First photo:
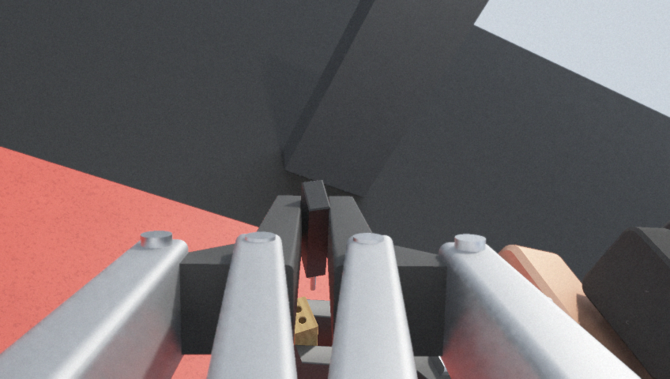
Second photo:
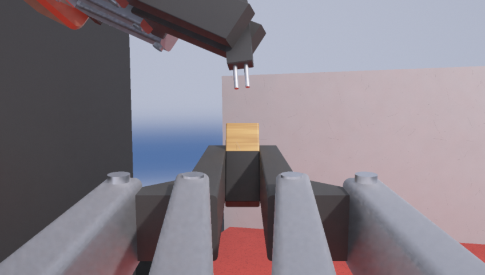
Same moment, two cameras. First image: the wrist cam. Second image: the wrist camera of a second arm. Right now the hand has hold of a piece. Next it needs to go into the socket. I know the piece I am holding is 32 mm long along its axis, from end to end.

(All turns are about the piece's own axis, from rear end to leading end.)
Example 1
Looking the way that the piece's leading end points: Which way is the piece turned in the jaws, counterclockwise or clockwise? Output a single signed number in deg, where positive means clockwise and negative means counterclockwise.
-12

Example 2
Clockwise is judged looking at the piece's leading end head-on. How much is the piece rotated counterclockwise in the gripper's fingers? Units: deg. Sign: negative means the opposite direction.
-12

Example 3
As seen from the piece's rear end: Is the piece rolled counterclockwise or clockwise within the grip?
Counterclockwise

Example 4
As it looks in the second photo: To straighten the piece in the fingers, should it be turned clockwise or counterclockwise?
Counterclockwise
